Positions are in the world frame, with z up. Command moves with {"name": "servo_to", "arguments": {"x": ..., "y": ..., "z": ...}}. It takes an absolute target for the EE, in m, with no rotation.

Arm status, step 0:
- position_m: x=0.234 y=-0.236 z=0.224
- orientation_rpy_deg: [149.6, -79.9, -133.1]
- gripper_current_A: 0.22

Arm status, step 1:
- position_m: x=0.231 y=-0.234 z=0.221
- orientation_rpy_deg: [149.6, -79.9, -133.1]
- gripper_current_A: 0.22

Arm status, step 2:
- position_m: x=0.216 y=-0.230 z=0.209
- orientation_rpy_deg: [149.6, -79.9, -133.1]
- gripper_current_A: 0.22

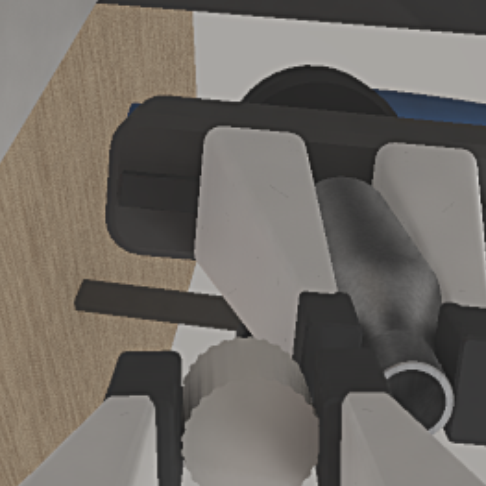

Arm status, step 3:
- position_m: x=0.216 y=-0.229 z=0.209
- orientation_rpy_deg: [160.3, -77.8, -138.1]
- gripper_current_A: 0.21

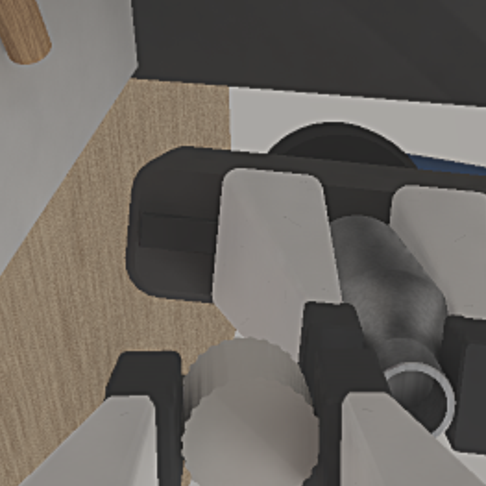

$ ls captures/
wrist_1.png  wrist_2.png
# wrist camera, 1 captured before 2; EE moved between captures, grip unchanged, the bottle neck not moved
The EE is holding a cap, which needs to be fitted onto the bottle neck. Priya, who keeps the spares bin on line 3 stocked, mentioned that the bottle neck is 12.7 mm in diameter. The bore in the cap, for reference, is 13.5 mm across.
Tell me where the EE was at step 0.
x=0.234 y=-0.236 z=0.224
